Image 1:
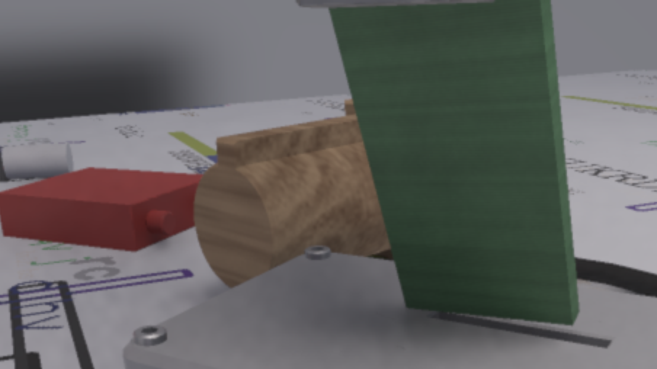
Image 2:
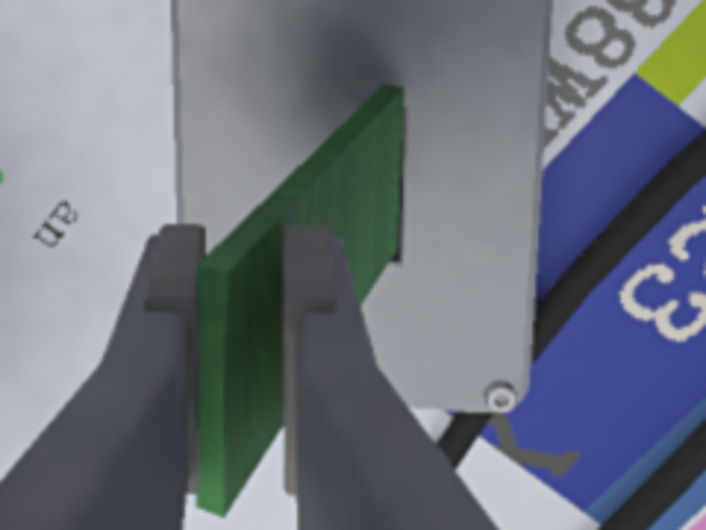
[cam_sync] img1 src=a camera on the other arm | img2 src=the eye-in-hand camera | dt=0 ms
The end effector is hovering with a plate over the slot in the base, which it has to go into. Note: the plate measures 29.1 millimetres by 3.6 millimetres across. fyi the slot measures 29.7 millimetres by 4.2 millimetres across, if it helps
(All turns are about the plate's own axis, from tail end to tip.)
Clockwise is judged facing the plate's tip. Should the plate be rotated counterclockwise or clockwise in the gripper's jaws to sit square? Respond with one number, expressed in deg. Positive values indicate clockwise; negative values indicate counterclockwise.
1

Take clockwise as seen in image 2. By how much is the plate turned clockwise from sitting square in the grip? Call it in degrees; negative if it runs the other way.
1
